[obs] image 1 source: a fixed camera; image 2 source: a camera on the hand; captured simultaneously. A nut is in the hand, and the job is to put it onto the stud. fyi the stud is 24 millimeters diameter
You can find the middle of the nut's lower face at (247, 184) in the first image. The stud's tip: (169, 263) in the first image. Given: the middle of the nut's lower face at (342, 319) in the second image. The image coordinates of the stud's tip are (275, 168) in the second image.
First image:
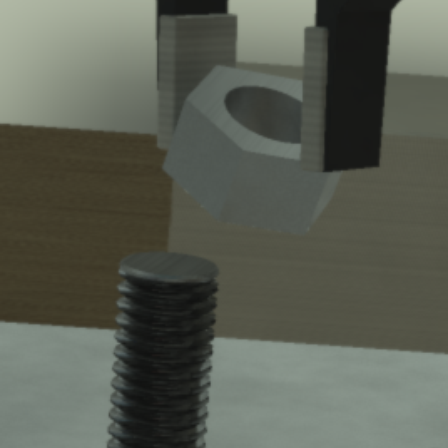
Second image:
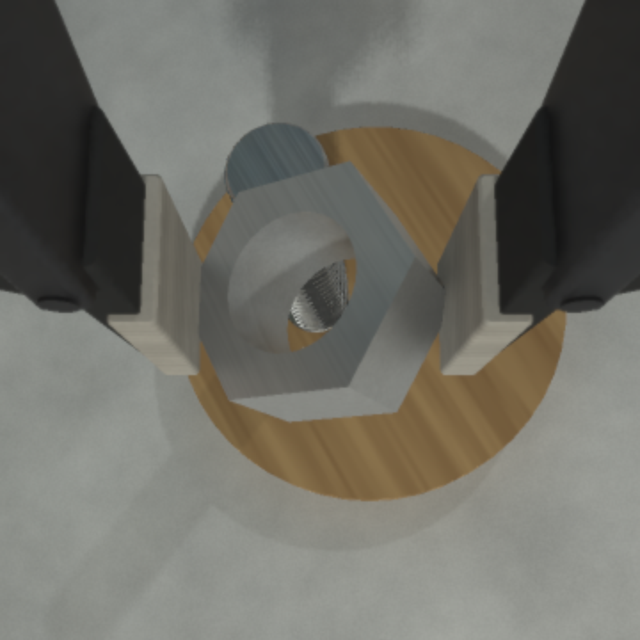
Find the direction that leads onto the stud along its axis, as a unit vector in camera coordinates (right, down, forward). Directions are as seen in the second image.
[0.09, 0.16, 0.98]
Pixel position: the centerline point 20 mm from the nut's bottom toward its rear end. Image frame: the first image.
(273, 115)
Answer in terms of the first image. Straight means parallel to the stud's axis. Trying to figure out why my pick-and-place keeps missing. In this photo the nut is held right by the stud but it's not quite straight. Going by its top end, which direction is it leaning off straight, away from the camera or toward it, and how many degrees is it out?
Toward the camera, 19°
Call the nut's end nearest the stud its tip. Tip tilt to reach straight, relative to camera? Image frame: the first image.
19° toward the camera.
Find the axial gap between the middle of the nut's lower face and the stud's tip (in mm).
11.9 mm
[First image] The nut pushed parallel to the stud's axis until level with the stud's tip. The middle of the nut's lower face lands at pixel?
(243, 231)
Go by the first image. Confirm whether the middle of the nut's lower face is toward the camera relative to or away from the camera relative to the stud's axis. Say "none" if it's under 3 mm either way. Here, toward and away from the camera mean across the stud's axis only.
away
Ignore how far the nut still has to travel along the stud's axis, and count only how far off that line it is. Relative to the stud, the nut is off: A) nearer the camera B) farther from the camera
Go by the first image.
B
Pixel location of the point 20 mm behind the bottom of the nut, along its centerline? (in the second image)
(290, 282)
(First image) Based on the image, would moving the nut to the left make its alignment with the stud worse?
No
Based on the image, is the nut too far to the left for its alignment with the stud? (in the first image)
No
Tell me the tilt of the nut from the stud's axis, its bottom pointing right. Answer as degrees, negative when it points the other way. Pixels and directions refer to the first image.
-13
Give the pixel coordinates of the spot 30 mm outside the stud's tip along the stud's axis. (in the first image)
(179, 135)
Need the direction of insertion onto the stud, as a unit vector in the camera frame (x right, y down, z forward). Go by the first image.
[-0.07, 0.95, 0.31]
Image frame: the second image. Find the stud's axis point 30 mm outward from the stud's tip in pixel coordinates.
(248, 82)
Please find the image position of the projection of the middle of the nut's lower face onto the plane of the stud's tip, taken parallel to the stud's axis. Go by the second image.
(346, 336)
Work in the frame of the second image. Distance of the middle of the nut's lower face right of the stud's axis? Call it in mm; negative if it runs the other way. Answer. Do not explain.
5.1
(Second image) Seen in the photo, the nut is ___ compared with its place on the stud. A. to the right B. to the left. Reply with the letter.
A
